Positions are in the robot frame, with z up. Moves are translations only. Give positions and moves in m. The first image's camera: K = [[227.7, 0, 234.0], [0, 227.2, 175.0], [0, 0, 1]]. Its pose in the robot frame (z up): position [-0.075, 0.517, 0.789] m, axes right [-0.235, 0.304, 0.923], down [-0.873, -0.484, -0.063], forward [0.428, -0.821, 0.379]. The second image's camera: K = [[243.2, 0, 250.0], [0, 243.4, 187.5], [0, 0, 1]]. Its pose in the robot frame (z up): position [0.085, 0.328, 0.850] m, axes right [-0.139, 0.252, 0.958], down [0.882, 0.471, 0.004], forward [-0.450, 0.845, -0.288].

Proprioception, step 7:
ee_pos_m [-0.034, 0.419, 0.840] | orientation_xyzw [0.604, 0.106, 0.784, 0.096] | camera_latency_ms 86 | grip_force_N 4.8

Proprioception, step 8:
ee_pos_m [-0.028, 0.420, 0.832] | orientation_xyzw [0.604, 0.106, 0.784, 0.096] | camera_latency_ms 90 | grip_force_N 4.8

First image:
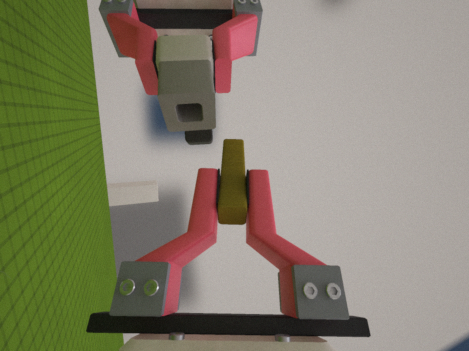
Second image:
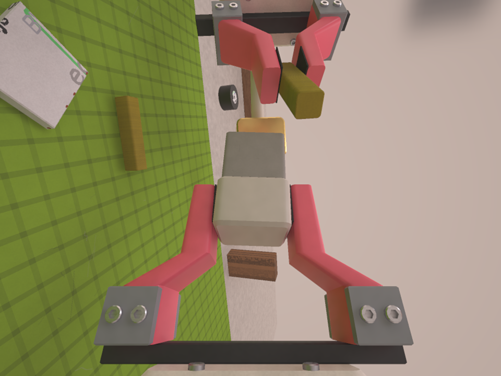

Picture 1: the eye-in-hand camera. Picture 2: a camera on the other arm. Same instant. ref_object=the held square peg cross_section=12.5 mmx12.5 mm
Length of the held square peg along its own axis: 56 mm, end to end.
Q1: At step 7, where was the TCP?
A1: [-0.034, 0.419, 0.840]
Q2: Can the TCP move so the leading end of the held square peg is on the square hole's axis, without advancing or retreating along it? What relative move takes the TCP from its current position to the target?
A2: [0.003, 0.017, -0.029]
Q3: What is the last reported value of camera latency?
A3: 90 ms
